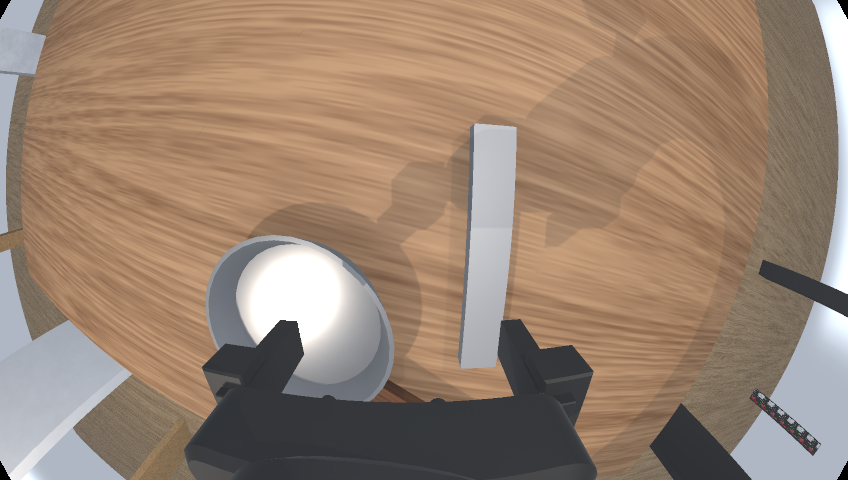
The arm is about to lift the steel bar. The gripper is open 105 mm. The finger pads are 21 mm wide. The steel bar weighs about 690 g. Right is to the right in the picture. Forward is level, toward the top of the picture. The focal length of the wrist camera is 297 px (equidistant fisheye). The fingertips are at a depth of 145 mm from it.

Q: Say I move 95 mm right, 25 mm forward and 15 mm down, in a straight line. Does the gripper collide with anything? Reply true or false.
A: false
